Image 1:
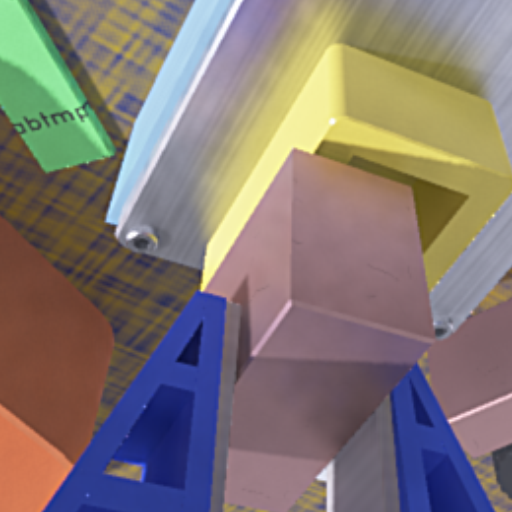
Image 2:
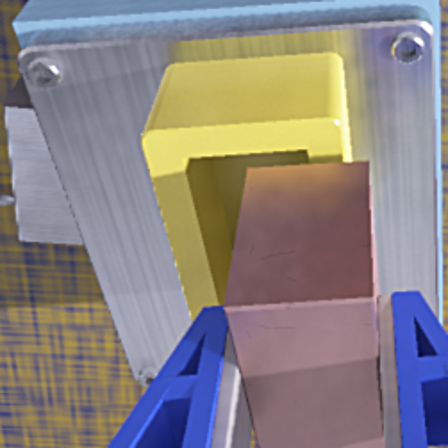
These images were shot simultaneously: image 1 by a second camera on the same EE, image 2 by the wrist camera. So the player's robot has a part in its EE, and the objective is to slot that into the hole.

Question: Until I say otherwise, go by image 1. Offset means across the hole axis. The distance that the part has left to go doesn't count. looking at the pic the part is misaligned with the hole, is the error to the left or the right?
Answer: to the left

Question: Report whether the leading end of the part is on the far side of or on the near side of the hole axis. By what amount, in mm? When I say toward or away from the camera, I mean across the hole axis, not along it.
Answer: 5.4 mm to the near side

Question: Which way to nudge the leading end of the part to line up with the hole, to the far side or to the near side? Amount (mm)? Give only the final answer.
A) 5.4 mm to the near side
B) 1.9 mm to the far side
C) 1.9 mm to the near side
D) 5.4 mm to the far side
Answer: D

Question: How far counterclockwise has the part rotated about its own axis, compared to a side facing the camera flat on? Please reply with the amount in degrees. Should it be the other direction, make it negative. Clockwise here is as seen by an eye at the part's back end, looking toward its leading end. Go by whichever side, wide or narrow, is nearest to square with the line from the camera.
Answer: -24.4

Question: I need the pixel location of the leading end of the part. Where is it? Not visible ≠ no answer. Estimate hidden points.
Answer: (290, 256)

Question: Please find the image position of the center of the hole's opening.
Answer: (347, 265)

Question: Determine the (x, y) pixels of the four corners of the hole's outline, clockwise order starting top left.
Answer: (353, 154), (470, 195), (342, 357), (236, 327)

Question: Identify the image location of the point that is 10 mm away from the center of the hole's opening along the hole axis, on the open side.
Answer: (349, 316)

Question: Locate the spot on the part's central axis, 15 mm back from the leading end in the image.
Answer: (289, 339)

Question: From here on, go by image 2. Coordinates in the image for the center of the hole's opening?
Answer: (262, 245)

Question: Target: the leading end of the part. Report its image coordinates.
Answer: (320, 252)

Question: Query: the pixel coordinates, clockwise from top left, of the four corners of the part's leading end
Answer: (250, 168), (366, 160), (379, 323), (281, 330)

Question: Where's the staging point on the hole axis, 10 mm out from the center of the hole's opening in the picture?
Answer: (257, 291)

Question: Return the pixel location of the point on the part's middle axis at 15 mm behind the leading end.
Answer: (317, 326)

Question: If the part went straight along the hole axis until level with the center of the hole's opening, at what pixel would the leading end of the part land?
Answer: (320, 242)

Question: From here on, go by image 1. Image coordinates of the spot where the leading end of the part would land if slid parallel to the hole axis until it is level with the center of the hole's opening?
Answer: (291, 245)

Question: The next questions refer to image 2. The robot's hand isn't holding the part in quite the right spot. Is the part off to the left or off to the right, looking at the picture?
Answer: It's off to the right.
